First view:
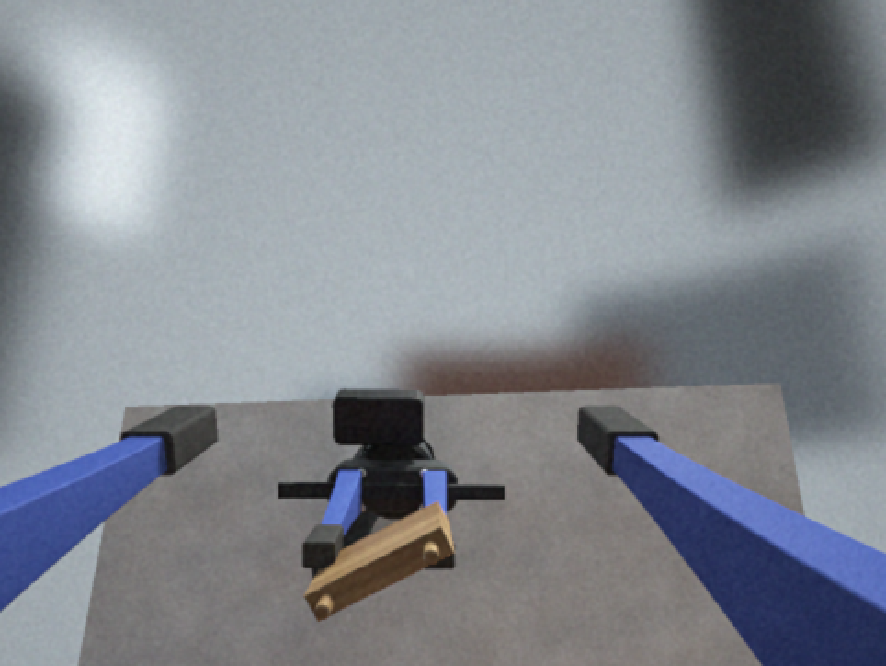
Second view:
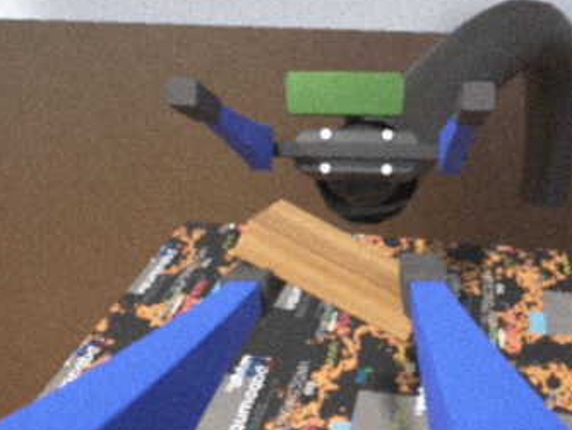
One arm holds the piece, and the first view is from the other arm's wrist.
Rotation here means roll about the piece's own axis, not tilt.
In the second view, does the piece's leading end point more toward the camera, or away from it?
Away
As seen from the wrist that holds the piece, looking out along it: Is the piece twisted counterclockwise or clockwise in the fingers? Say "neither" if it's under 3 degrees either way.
Clockwise
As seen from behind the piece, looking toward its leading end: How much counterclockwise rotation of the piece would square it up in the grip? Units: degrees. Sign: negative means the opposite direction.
+28.0
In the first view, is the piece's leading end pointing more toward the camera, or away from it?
Toward
